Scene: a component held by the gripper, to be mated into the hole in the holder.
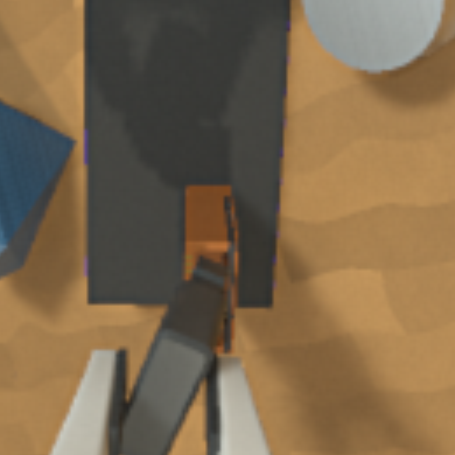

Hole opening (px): (210, 299)
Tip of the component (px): (197, 302)
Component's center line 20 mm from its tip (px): (179, 348)
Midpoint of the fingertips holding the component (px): (166, 370)
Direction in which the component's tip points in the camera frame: [0.18, -0.41, 0.89]
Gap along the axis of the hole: 7.9 mm
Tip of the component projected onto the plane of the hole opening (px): (196, 285)
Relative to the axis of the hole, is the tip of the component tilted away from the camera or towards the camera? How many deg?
1 degree away
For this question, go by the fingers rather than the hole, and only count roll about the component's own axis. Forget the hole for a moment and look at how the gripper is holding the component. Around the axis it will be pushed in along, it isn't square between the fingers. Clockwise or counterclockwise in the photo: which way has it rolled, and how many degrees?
clockwise, 18 degrees
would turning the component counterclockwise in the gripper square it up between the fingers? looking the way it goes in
yes
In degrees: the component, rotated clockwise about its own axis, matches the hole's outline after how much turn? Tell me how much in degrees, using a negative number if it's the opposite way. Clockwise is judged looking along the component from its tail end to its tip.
-20
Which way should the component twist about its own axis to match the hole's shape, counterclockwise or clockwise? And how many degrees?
20 degrees counterclockwise
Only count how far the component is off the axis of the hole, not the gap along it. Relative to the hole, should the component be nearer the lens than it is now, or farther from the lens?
Farther
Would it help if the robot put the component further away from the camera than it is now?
Yes
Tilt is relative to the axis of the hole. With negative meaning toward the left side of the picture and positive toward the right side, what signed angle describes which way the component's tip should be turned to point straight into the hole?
-9°
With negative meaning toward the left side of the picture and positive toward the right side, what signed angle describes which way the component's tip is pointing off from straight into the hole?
+9°
